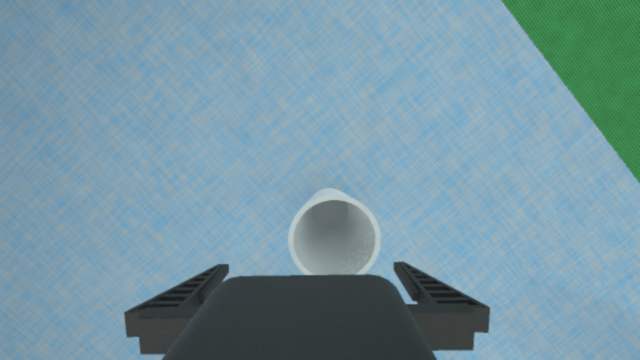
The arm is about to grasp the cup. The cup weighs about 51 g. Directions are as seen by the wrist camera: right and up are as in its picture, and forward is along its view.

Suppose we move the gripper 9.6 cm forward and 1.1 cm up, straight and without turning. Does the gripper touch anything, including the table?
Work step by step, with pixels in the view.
Path of the gripper's tip: (311, 266) to (314, 217)
Height above the table: 13.9 cm to 4.3 cm
After 4.6 cm, a finger hits the cup at (375, 233).
Answer: Yes
